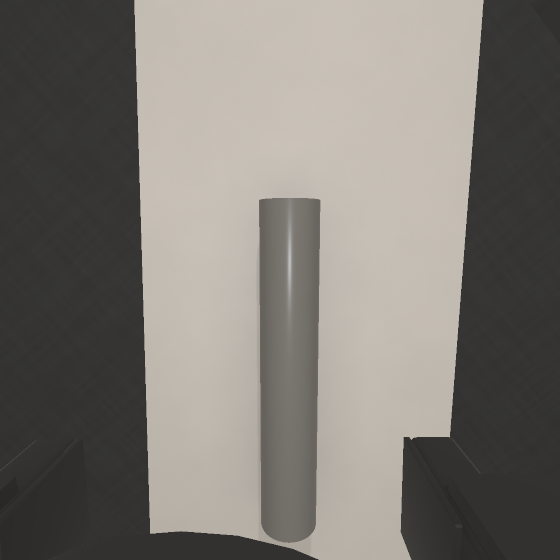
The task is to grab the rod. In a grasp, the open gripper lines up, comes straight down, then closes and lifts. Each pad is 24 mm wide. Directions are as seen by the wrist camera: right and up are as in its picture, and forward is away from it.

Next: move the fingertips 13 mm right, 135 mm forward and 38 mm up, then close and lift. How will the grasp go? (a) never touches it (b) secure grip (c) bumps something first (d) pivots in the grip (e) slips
e

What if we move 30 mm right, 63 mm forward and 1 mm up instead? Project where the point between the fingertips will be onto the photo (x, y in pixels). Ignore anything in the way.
(334, 398)

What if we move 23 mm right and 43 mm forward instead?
(321, 418)

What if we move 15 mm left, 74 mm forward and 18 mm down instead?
(225, 435)

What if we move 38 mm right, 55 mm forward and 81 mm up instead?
(358, 192)

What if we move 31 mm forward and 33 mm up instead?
(253, 326)

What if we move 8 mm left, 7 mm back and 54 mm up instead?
(205, 251)

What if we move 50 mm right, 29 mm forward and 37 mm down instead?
(413, 555)
